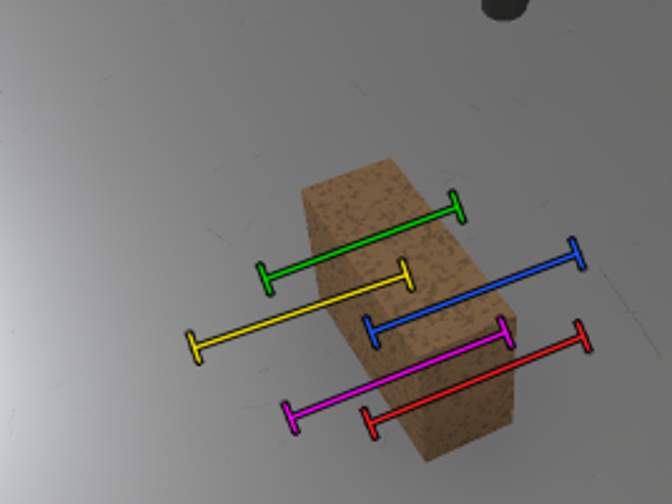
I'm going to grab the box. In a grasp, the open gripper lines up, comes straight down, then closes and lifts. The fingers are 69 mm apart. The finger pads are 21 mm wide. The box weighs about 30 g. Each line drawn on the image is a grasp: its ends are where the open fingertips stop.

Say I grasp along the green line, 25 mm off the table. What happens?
It's held firmly, and lifts cleanly.
